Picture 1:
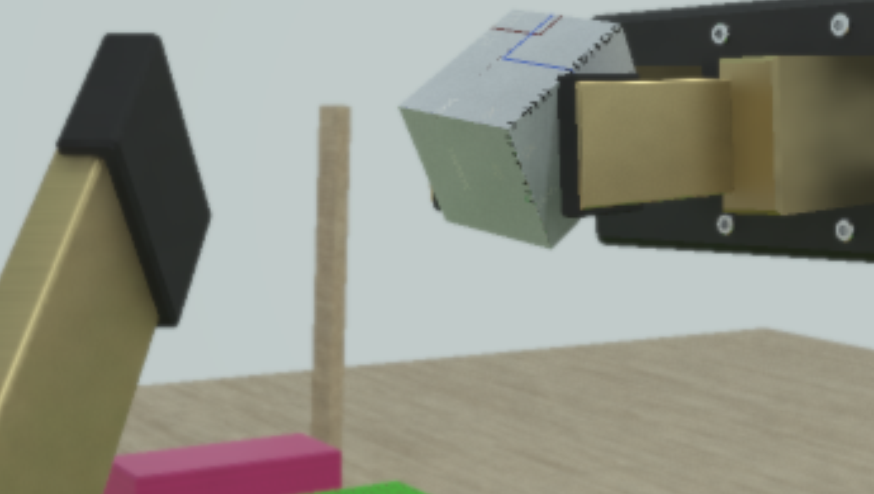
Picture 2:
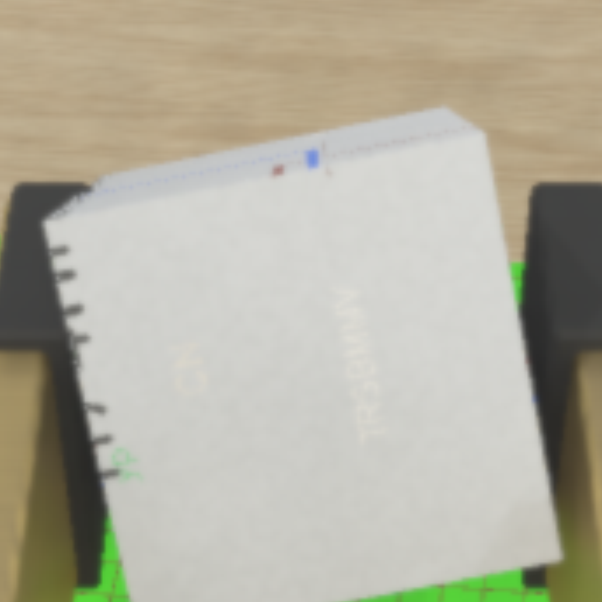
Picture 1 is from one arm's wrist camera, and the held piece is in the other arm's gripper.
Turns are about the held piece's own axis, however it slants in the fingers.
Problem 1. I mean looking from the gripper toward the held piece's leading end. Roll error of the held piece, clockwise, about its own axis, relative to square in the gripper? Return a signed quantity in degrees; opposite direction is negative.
-11
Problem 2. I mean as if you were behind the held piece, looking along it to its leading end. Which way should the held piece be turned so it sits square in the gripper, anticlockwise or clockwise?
clockwise
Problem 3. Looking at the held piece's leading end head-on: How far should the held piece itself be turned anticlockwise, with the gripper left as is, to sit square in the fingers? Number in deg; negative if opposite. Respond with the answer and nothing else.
+11
